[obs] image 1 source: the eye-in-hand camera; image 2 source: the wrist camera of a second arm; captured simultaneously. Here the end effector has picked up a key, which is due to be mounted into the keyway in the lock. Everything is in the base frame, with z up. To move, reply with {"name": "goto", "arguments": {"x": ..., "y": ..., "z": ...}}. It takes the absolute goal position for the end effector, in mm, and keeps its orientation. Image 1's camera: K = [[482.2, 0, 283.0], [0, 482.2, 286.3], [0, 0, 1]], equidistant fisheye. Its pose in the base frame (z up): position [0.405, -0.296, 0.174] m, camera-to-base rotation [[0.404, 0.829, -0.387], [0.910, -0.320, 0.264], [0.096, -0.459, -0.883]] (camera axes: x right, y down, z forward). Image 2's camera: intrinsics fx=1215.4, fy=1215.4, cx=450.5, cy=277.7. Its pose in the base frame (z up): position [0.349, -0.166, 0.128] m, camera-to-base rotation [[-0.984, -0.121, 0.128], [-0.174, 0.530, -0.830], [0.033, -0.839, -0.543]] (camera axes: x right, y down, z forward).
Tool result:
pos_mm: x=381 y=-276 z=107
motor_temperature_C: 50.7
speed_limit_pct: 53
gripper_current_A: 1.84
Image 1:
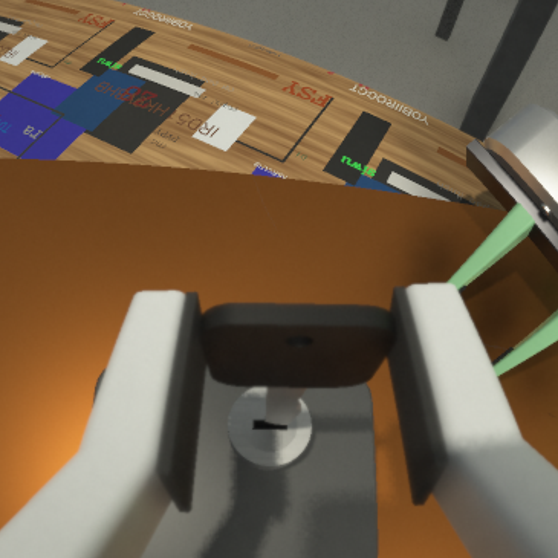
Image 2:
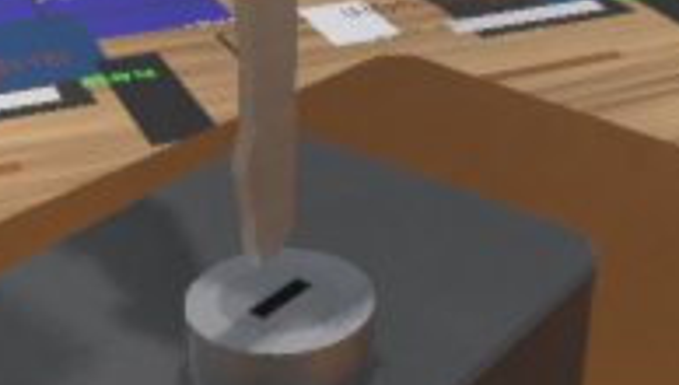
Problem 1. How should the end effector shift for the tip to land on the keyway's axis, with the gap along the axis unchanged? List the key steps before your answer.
Now at x=381 y=-276 z=107
Move by x=-1 y=-2 z=0
x: 381 - 1 = 380
y: -276 - 2 = -278
z: 107 + 0 = 107
=> {"name": "goto", "arguments": {"x": 380, "y": -278, "z": 107}}
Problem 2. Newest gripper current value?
1.84 A
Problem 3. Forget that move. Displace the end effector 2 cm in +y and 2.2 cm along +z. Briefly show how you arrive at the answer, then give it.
Now at x=381 y=-276 z=107
Move by x=0 y=20 z=22
x: 381 + 0 = 381
y: -276 + 20 = -256
z: 107 + 22 = 129
=> {"name": "goto", "arguments": {"x": 381, "y": -256, "z": 129}}
